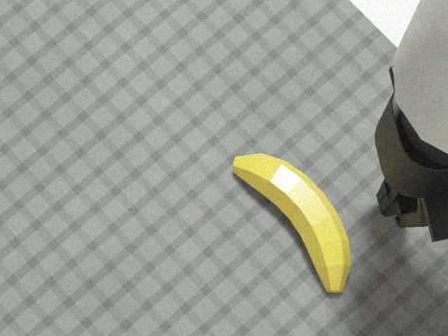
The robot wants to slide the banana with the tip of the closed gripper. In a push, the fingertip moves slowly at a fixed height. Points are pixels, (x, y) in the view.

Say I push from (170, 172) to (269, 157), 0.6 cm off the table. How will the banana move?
It slides, and turns clockwise by about 25° (seen from above).
